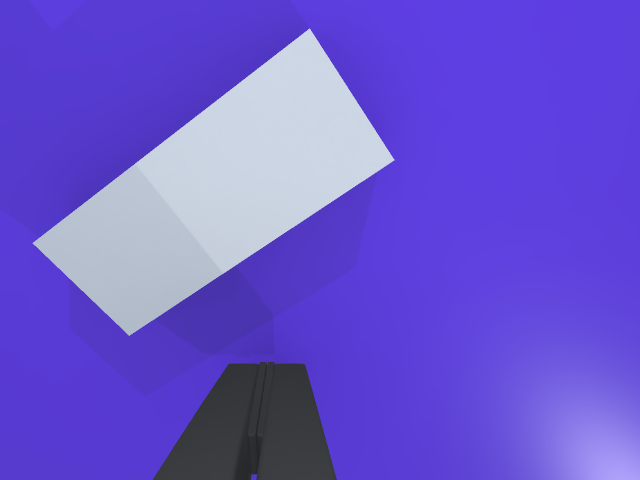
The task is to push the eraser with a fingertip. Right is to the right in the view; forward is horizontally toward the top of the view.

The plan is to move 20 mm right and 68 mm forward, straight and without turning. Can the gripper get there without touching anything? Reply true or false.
false

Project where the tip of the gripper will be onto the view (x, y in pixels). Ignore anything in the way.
[379, 31]

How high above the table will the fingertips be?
5 mm

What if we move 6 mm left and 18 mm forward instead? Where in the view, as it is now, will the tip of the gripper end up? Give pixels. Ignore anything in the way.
[235, 308]
